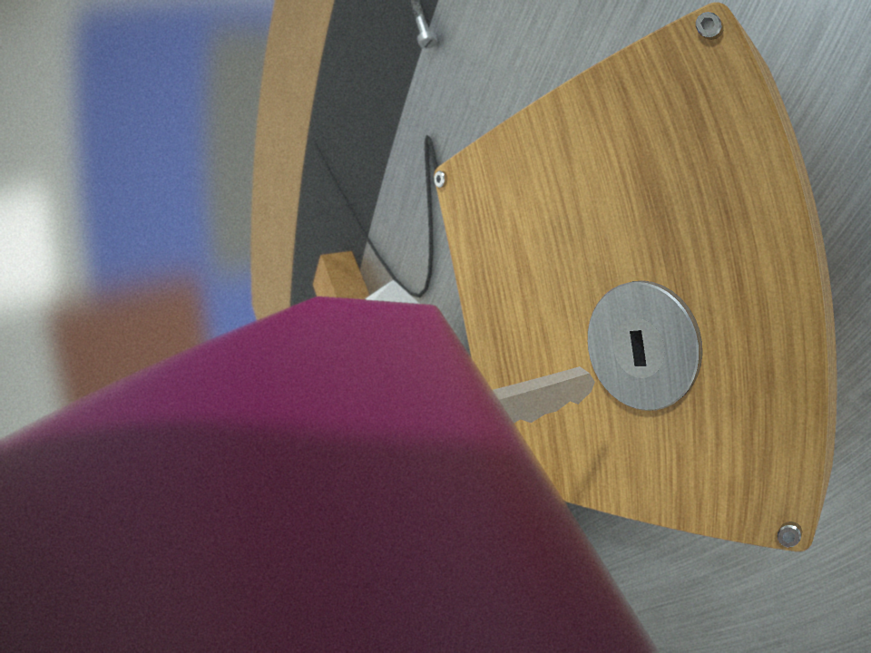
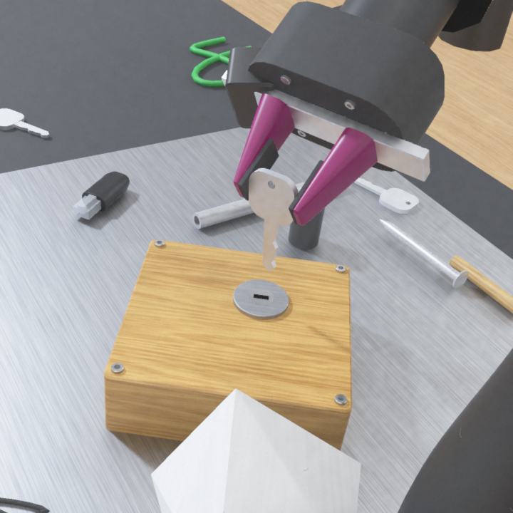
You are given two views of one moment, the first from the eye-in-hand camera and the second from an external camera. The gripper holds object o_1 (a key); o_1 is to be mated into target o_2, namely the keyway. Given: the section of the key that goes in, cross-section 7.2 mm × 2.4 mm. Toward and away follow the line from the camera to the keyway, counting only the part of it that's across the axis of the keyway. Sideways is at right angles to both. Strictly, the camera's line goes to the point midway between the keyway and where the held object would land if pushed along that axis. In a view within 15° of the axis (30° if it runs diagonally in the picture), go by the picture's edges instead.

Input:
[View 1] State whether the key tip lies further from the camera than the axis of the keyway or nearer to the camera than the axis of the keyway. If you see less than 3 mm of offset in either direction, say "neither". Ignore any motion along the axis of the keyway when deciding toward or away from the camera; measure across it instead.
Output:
neither
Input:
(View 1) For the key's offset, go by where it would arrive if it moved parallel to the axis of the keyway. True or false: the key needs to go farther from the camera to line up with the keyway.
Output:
False
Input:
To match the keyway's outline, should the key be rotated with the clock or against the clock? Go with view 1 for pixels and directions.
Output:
against
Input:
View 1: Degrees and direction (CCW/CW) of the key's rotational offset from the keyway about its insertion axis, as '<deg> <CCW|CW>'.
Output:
30 CW
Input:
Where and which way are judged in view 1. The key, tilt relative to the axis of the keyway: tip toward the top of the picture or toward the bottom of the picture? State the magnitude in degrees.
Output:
5 degrees down
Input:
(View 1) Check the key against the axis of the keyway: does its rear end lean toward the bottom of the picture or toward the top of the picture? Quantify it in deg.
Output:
5 degrees up
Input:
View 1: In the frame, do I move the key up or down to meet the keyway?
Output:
up
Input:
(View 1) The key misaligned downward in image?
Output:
Yes
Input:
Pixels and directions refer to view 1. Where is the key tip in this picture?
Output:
[588, 383]
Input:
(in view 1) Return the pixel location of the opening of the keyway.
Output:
[638, 348]
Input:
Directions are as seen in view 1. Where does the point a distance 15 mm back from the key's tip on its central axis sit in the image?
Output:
[532, 401]
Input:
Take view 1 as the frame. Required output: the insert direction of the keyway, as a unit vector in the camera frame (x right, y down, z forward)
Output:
[0.83, -0.18, 0.53]
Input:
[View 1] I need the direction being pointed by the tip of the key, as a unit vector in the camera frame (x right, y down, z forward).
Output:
[0.85, -0.10, 0.52]
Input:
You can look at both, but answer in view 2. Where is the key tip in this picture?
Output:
[269, 269]
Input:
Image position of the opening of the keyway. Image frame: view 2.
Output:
[261, 296]
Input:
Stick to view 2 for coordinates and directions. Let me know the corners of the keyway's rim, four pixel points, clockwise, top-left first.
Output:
[253, 293], [269, 296], [268, 300], [253, 297]
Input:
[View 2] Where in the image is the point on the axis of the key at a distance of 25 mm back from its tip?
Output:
[271, 228]
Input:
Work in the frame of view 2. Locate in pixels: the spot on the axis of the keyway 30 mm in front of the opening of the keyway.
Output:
[267, 250]
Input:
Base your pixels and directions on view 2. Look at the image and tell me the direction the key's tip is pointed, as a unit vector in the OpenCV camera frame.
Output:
[-0.03, 0.80, 0.60]
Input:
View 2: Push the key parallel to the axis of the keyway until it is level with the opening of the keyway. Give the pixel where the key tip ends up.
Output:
[265, 298]
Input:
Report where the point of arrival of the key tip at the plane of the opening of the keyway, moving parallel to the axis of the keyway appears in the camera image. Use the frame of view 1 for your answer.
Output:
[637, 359]
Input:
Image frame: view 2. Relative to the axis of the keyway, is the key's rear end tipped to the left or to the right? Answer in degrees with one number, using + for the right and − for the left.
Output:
-5
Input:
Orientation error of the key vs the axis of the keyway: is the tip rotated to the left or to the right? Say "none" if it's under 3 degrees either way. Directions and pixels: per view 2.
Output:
right
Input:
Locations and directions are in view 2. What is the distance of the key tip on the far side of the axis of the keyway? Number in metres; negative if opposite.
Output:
-0.001
